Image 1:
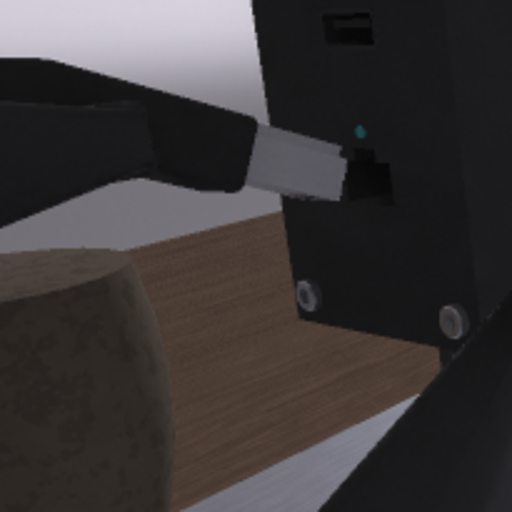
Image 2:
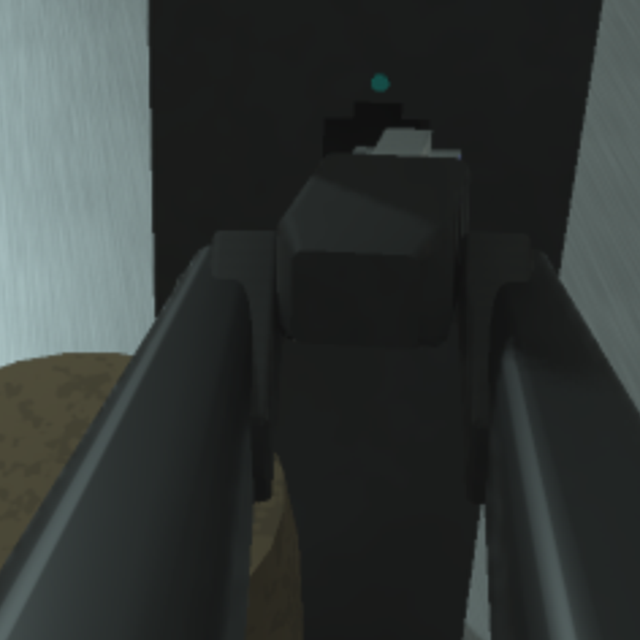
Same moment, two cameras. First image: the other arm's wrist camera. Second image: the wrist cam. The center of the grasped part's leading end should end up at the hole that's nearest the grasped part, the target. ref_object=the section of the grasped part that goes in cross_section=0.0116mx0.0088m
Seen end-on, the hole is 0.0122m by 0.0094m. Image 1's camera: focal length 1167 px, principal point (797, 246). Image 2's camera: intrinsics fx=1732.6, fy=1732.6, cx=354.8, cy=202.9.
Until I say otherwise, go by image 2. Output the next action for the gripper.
Swing the grasped part's tail end 7° to the right and 25° further from the camera, pivoting on its tip. Roll it 3° clockwise, as seen from its tail end. Shift the grasped part 3.3 mm to the left and 1.9 mm further from the camera. Then guide it straight in.
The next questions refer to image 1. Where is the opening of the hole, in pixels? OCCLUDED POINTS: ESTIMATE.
(368, 183)
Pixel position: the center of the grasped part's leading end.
(327, 180)
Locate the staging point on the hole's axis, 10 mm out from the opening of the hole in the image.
(315, 193)
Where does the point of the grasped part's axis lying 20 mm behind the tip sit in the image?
(197, 147)
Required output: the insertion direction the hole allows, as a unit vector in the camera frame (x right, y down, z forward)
[0.55, -0.22, 0.81]
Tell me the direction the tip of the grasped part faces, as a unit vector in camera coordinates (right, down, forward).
[0.66, 0.20, 0.72]
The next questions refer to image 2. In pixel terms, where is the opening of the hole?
(375, 144)
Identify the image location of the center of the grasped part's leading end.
(408, 177)
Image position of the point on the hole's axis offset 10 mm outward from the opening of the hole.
(379, 195)
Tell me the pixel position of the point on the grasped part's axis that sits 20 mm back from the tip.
(389, 220)
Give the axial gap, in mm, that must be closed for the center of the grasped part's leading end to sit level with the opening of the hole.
9.6 mm
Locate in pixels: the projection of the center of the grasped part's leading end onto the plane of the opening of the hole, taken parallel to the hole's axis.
(402, 128)
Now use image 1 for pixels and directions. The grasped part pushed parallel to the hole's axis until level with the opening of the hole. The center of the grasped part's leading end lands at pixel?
(378, 170)
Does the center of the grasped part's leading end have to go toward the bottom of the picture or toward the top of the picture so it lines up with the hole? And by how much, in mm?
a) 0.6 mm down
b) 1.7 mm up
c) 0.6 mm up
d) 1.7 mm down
d
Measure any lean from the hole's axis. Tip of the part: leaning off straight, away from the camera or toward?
Toward
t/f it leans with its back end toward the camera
false
